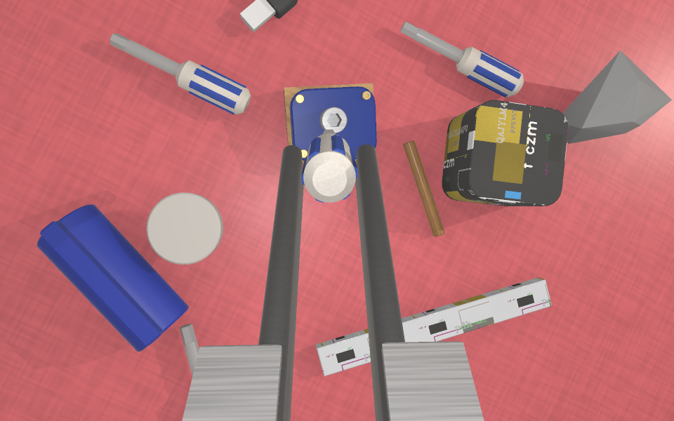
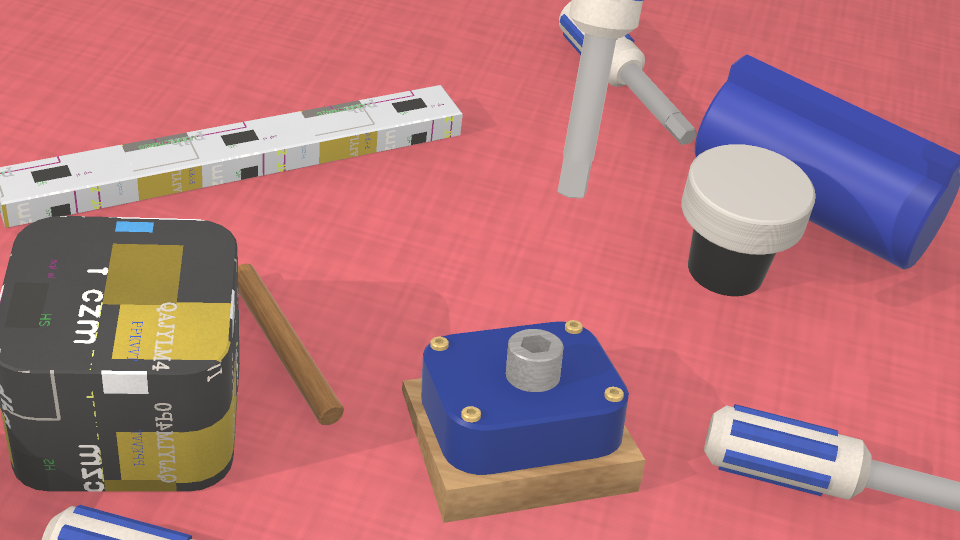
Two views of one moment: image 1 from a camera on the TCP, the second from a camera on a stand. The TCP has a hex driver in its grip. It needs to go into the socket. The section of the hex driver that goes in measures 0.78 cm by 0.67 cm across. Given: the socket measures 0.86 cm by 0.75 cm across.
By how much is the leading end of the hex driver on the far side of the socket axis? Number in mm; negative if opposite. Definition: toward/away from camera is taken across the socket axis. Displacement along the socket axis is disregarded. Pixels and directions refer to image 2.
10.0
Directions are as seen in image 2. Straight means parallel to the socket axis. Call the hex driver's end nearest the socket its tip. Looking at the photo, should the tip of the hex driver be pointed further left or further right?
It should be pointed further right.
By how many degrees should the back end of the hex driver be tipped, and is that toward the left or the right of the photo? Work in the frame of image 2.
4°, toward the left.
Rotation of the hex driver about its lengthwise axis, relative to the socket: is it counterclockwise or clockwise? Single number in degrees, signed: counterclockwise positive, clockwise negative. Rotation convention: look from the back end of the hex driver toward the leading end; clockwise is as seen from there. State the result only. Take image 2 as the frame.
-2
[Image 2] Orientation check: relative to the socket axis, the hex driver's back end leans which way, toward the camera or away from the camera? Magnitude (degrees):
away, 9°
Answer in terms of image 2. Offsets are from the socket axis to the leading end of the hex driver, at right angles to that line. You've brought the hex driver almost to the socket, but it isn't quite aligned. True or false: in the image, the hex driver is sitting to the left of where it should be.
False
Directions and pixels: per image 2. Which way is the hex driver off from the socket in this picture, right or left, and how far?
Right, 5.2 mm
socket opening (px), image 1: (334, 120)
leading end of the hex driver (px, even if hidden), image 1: (329, 136)
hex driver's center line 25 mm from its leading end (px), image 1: (329, 145)
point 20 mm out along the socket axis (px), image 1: (339, 120)
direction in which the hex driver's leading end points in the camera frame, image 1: [-0.02, -0.31, 0.95]
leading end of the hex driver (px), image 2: (571, 193)
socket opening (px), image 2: (535, 344)
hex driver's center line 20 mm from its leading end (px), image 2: (585, 119)
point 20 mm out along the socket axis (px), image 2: (542, 280)
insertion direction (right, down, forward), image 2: [-0.06, 0.84, 0.54]
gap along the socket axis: 40.5 mm
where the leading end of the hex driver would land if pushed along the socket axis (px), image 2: (557, 324)
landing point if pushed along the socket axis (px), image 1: (320, 134)
